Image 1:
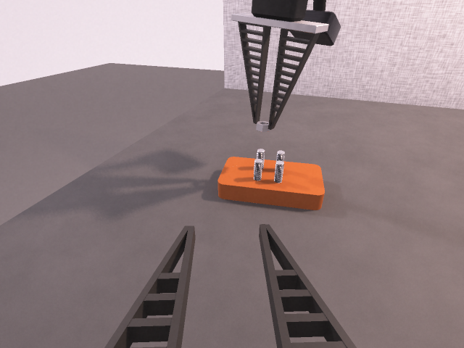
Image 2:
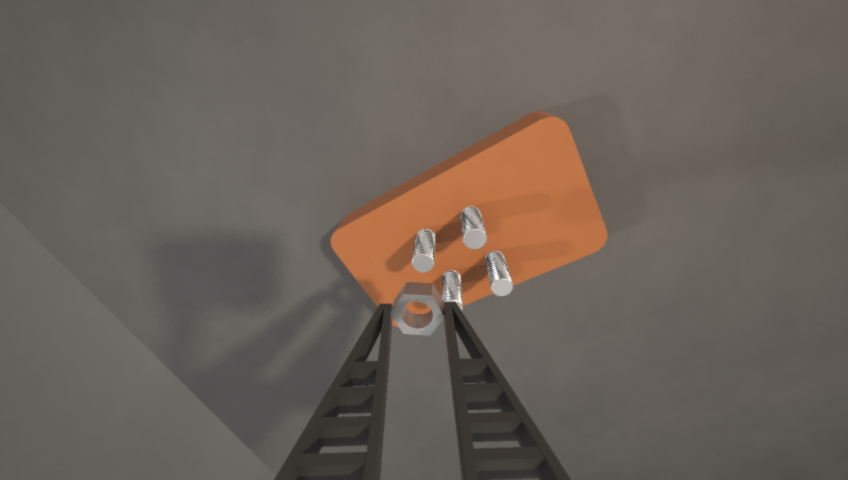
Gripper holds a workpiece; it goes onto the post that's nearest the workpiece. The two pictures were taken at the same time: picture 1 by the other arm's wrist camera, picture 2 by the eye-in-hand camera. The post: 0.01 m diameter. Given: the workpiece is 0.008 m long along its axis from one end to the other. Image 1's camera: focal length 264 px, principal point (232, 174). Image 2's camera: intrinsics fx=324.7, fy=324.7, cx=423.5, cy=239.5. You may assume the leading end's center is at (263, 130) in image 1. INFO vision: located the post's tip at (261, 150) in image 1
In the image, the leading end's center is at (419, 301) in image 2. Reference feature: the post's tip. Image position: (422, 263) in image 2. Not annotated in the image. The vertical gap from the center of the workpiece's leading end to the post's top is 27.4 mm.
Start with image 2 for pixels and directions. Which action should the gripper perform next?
Tilt the workpiece's tail end 6° further from the camera, pivoting on its leading end. Move the workpiece 0.8 mm further from the camera. Then slide it straight on.
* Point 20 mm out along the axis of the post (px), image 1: (261, 135)
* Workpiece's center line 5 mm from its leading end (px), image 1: (263, 126)
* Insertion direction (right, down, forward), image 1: [0.00, 0.85, 0.52]
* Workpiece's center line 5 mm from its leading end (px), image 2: (418, 309)
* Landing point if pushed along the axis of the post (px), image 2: (424, 262)
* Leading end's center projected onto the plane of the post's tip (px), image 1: (261, 150)
